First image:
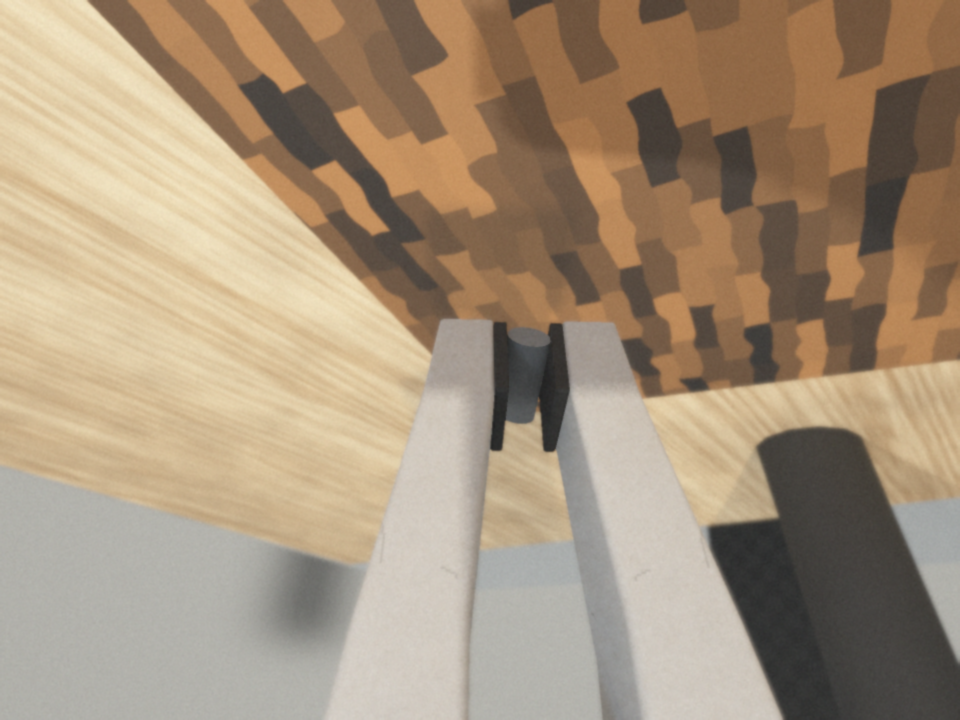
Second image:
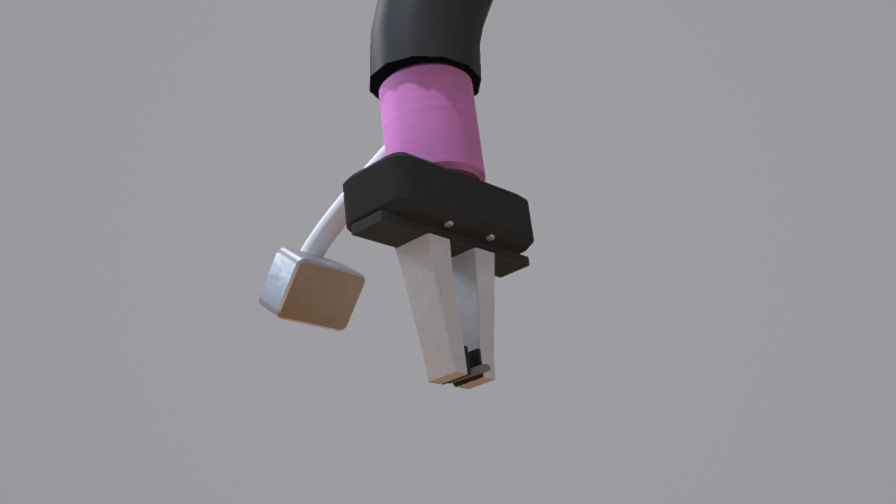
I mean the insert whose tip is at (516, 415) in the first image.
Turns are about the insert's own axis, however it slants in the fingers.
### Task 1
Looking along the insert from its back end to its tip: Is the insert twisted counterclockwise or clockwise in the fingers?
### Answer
Clockwise
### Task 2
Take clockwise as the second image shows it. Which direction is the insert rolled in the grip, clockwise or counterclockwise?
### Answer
Counterclockwise
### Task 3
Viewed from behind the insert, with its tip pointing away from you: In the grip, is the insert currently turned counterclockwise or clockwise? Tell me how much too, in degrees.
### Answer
12 deg clockwise
